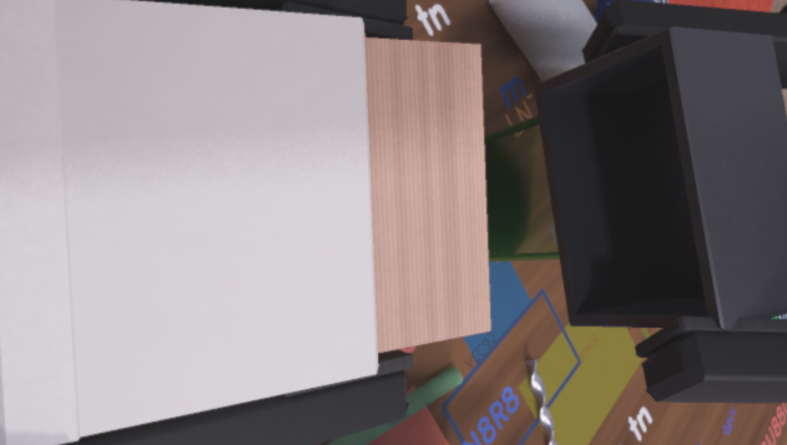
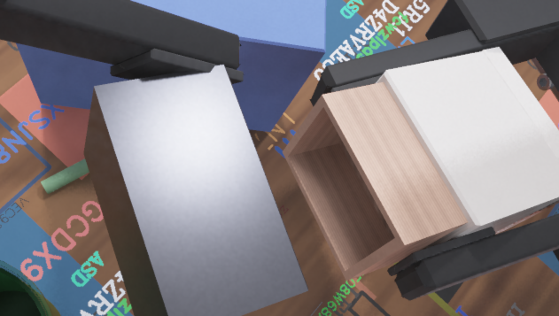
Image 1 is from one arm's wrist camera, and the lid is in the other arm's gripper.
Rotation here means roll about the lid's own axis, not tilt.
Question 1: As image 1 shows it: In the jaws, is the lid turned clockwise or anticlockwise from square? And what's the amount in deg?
clockwise, 17 degrees
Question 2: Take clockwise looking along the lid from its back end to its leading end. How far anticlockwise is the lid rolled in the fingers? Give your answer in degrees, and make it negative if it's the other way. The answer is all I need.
17
